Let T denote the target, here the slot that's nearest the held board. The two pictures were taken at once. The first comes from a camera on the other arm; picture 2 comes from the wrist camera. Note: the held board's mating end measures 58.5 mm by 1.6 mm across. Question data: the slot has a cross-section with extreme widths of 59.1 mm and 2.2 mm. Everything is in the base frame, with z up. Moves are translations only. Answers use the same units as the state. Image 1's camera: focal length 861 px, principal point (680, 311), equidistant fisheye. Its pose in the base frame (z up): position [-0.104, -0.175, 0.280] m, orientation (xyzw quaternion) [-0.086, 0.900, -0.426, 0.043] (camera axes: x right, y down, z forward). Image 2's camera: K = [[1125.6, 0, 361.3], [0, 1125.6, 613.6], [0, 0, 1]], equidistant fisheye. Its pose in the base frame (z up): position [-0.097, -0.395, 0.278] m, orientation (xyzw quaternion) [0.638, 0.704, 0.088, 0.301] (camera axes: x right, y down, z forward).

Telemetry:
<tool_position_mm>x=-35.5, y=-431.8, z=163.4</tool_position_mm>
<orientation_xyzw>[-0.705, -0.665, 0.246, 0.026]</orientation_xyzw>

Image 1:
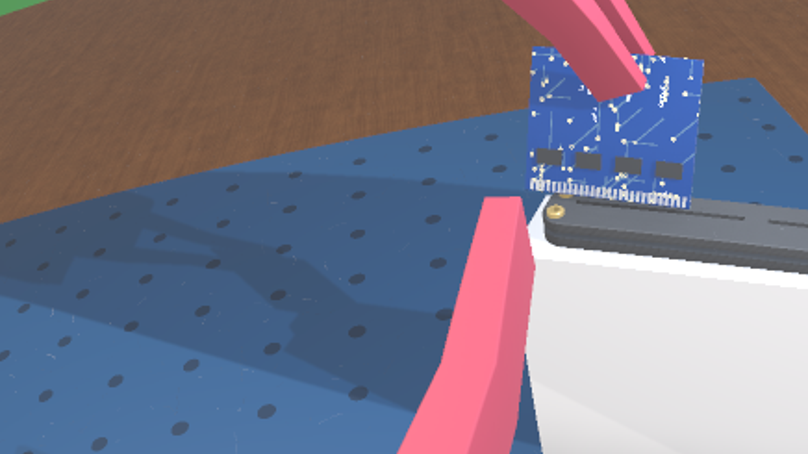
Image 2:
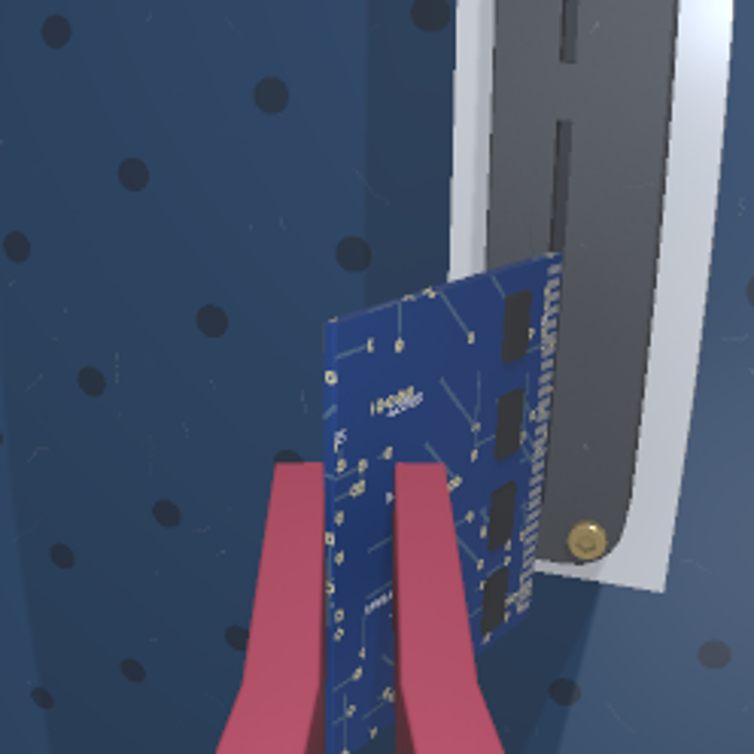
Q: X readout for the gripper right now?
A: -35.5
